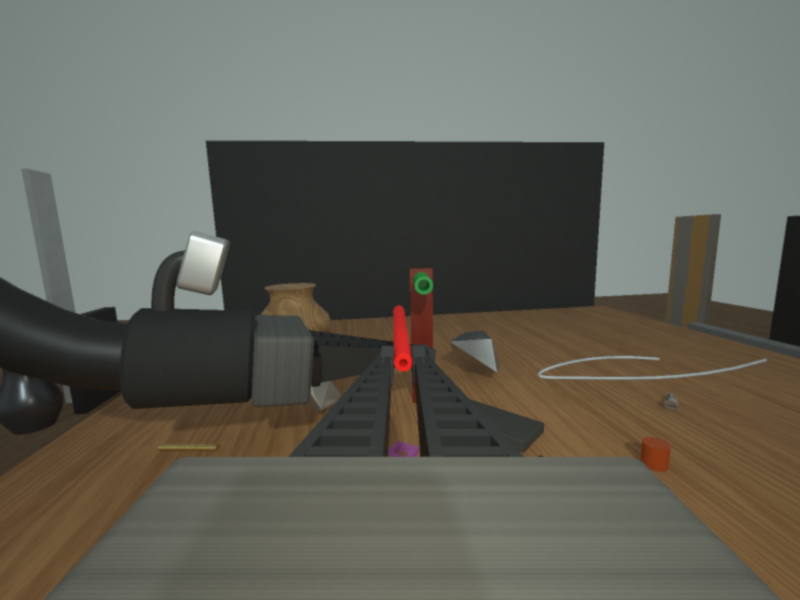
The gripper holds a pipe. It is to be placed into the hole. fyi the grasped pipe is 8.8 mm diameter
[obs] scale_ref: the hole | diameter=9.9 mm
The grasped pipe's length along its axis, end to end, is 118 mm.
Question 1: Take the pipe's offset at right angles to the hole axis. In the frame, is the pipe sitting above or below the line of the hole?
Below

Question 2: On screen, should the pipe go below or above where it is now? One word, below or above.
above

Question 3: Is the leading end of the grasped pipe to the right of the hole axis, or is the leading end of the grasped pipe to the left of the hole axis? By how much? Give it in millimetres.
21.7 mm left

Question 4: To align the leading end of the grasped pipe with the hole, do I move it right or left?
Right

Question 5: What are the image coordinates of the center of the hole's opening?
[423, 285]

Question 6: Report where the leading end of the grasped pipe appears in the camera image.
[398, 311]

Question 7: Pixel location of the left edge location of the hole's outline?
[418, 285]

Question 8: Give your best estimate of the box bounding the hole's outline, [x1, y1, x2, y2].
[418, 279, 429, 291]

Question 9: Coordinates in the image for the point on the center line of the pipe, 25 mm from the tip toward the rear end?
[399, 318]

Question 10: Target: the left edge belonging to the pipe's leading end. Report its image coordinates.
[393, 311]

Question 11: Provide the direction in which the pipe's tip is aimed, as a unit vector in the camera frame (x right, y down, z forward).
[-0.02, -0.18, 0.98]

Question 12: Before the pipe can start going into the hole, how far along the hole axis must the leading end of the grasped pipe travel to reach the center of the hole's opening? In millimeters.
Hard to tell from nearly end-on: probably 24 to 57 mm. A look from the side would settle it.

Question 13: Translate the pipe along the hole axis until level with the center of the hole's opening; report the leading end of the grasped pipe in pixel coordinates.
[398, 304]

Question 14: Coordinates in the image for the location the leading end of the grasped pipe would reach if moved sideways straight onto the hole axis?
[426, 290]
